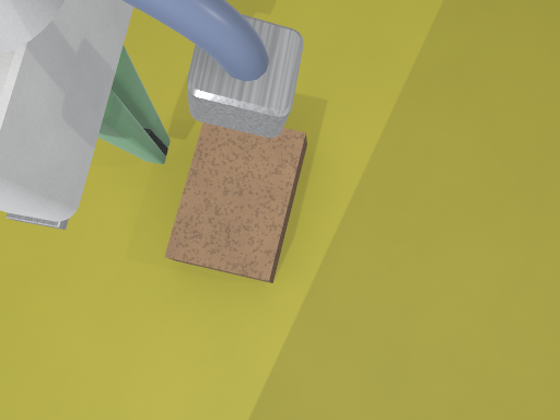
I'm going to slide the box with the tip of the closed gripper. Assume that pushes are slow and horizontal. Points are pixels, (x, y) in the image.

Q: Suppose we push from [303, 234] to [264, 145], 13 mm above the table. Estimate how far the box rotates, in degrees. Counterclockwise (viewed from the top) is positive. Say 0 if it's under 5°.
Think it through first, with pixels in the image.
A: In the image, it goes mostly up.
The center of mass is at [239, 197].
The push's line passes right of the center of mass.
Pushing up, right of the center of mass, turns it counterclockwise.
Answer: 26
